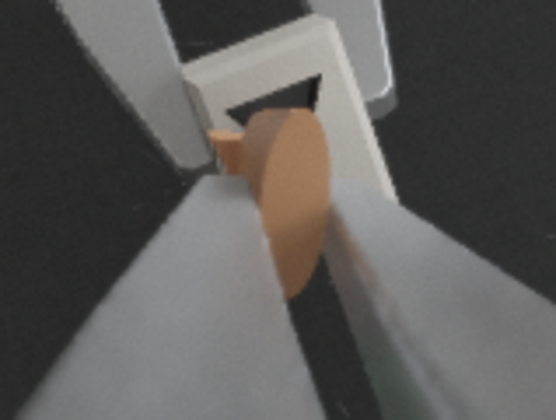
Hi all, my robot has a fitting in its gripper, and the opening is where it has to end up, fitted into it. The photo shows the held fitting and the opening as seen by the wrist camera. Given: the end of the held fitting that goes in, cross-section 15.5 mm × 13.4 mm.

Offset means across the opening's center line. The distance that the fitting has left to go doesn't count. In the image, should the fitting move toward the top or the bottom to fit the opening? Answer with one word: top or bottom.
top
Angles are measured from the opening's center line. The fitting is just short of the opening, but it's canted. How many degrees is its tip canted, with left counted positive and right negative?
+2.9°
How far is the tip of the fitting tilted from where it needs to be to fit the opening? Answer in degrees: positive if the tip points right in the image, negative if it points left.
-2.9°
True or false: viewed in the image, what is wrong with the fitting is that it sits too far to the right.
False
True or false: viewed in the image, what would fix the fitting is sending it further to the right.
True
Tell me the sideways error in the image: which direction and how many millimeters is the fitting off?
Left, 7.0 mm
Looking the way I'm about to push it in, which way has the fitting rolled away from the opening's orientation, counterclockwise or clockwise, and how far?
Clockwise, 26.2°.
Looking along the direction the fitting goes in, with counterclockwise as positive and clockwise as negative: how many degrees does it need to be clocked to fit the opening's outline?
26.2°
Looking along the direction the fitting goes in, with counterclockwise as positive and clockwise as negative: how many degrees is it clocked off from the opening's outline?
-26.2°
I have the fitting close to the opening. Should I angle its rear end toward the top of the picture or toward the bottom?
Bottom
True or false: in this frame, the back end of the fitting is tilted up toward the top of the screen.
True
